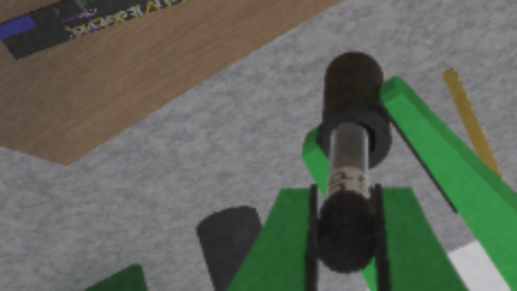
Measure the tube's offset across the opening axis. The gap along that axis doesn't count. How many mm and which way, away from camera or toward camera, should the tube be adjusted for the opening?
3.6 mm away from the camera.
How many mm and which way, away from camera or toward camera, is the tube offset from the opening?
3.6 mm toward the camera.
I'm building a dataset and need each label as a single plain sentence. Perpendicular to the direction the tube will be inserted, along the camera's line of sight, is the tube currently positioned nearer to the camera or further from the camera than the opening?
It is positioned nearer to the camera.
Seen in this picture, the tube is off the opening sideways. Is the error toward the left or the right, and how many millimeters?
Toward the left, 1.8 mm
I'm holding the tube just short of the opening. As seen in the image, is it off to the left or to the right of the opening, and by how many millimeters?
To the left, 1.8 mm
